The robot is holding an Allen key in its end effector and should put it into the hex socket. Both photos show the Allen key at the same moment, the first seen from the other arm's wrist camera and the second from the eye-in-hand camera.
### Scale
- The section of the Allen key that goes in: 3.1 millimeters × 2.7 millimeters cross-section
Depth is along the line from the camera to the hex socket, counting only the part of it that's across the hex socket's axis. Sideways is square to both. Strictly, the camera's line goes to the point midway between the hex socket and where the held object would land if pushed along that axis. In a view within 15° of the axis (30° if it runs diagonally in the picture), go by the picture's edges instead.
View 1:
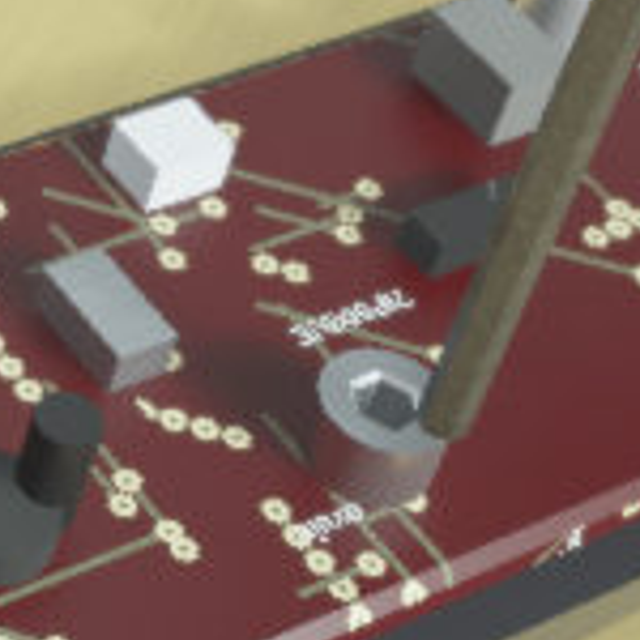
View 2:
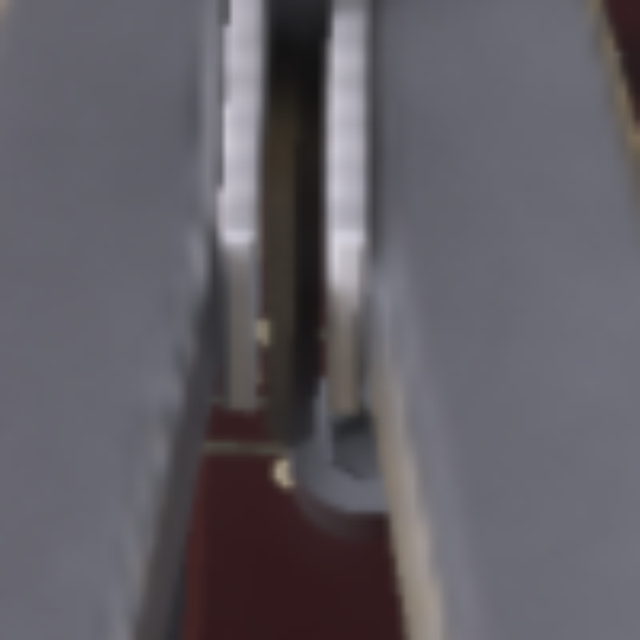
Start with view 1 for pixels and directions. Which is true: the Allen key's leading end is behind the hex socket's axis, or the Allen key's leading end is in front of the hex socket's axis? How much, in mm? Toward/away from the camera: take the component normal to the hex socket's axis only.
2 mm in front
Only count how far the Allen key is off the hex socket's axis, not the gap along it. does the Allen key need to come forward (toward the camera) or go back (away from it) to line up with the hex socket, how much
back, 2 mm
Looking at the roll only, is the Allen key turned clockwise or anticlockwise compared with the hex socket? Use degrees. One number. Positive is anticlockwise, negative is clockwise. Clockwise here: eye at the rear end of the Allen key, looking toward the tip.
0.9
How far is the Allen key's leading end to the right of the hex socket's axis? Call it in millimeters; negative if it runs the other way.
3
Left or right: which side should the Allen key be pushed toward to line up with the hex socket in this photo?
left
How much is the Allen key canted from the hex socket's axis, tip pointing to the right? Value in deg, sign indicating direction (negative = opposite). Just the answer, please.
0.0
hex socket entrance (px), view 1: [387, 400]
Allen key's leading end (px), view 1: [440, 424]
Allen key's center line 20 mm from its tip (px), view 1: [552, 167]
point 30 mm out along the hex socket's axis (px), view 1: [552, 5]
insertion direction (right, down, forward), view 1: [-0.14, 0.75, 0.64]
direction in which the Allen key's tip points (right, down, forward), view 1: [-0.14, 0.75, 0.64]
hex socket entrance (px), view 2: [365, 440]
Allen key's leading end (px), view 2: [291, 422]
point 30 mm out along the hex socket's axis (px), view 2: [381, 217]
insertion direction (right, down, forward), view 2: [0.02, 0.41, 0.91]
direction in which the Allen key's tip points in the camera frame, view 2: [0.02, 0.41, 0.91]
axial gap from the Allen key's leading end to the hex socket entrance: 2 mm
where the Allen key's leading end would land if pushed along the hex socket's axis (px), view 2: [291, 435]
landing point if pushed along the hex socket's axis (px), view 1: [429, 448]
